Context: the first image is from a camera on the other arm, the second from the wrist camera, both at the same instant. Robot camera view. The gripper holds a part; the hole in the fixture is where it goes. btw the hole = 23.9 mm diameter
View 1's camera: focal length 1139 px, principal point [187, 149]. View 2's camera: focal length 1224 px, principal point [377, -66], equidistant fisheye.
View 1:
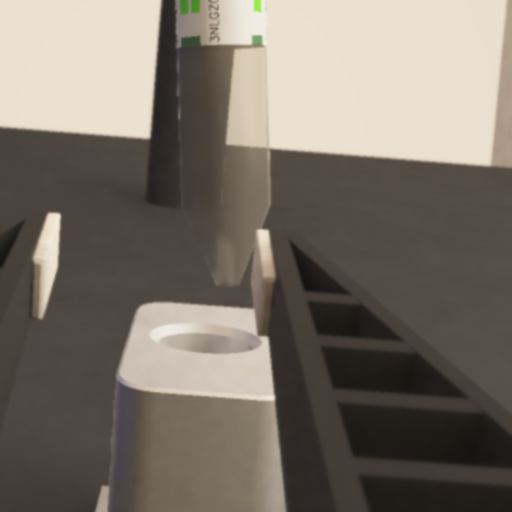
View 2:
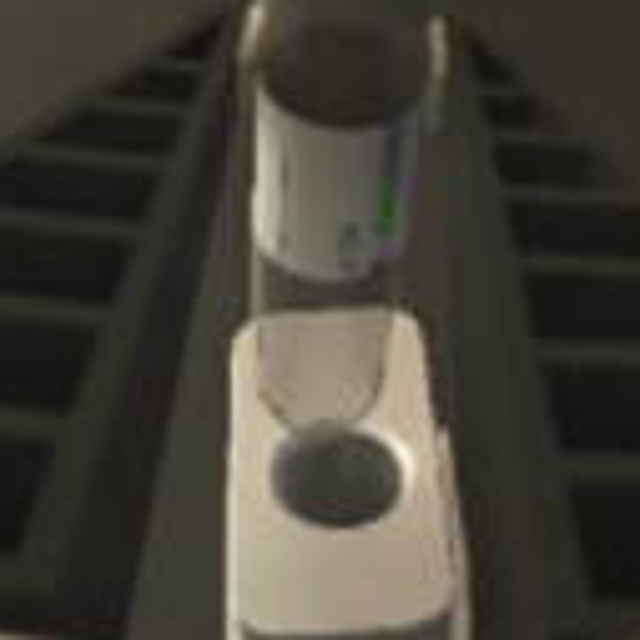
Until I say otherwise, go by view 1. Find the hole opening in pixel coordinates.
[205, 337]
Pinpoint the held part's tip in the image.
[227, 284]
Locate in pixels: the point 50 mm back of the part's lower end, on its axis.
[222, 83]
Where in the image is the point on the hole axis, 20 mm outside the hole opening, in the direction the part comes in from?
[211, 258]
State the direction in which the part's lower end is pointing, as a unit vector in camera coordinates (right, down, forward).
[0.03, 1.00, 0.03]
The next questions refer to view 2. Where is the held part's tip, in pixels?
[314, 439]
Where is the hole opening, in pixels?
[341, 472]
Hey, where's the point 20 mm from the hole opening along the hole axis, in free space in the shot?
[336, 410]
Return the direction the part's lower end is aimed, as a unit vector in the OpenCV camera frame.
[-0.08, 0.83, 0.55]
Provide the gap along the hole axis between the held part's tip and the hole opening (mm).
13 mm
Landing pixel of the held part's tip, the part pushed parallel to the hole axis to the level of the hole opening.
[318, 479]
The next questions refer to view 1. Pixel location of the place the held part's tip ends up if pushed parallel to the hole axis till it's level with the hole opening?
[223, 337]
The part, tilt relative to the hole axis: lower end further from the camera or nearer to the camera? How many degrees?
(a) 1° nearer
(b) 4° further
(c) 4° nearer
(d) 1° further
c
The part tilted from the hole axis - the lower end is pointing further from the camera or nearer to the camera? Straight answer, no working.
Nearer
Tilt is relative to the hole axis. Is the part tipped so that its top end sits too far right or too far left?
left
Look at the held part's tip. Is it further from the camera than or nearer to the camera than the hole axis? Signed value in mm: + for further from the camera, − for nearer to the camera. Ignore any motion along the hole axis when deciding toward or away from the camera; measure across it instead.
1
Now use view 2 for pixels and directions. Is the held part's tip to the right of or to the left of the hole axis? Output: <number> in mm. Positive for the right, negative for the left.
-5
